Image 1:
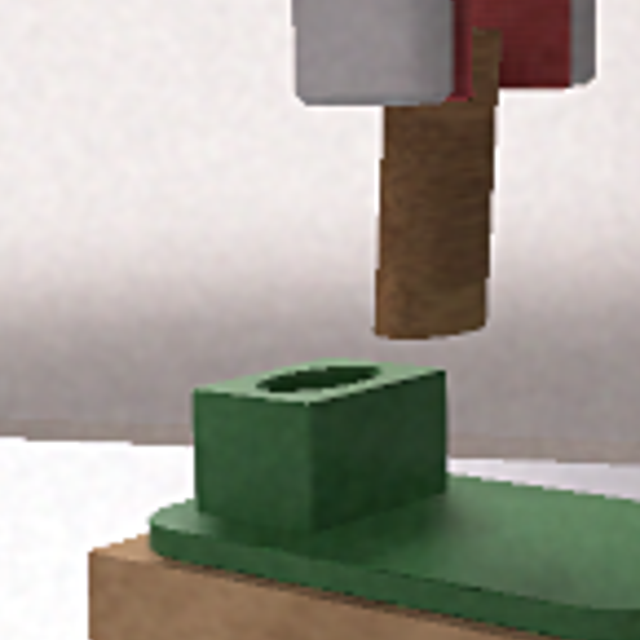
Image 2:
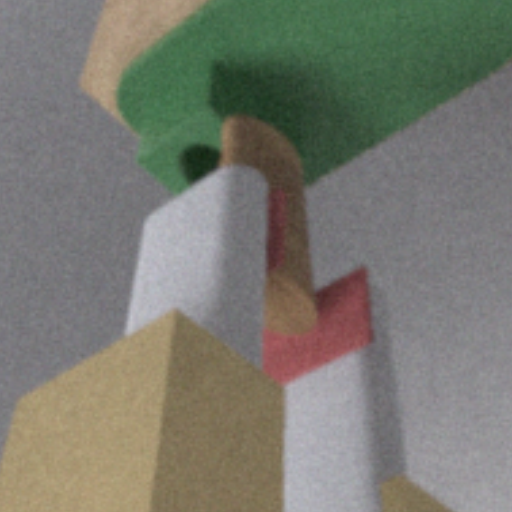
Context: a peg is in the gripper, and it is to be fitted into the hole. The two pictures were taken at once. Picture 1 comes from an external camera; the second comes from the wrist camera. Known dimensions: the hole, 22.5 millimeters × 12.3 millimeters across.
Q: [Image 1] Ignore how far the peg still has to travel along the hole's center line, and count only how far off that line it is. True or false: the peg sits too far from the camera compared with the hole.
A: False

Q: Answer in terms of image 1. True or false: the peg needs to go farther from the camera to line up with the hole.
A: True

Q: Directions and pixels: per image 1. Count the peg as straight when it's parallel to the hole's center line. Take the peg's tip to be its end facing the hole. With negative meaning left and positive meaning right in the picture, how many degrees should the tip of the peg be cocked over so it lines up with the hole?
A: 3°

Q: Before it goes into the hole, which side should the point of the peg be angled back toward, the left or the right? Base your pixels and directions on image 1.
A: It should be angled back toward the right.

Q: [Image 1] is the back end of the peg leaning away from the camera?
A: no

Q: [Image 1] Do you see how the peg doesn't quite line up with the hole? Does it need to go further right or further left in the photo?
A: It needs to go further left.

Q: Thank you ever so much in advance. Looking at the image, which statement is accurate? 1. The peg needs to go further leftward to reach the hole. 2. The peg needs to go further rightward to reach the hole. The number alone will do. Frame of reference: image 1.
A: 1
